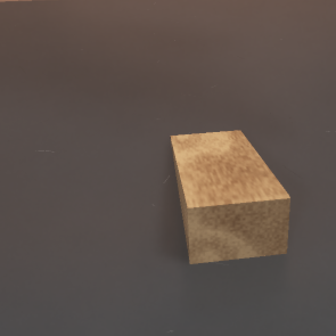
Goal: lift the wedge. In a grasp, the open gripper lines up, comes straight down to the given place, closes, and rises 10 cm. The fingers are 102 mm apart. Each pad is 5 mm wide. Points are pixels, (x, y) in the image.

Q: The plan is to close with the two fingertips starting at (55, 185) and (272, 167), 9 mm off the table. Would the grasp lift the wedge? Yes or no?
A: Yes
